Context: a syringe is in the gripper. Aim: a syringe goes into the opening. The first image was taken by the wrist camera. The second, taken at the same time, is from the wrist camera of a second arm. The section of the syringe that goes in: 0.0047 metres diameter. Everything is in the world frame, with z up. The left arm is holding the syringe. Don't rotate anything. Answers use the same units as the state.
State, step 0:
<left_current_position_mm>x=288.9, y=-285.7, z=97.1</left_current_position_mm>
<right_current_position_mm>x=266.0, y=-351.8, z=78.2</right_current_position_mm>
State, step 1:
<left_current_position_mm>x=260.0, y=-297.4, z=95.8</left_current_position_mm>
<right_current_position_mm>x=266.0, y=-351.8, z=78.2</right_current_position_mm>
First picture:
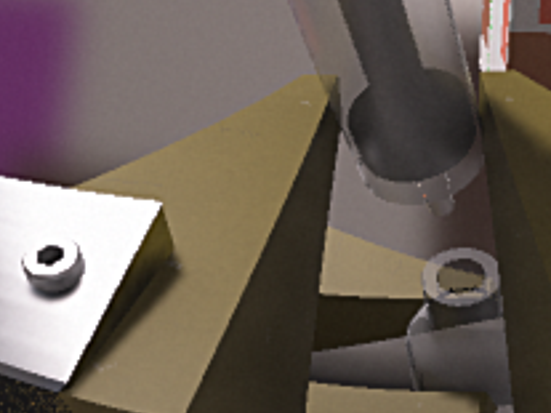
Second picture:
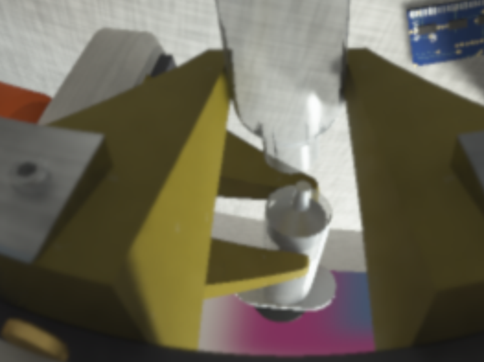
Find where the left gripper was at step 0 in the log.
x=288.9, y=-285.7, z=97.1
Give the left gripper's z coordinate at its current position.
95.8
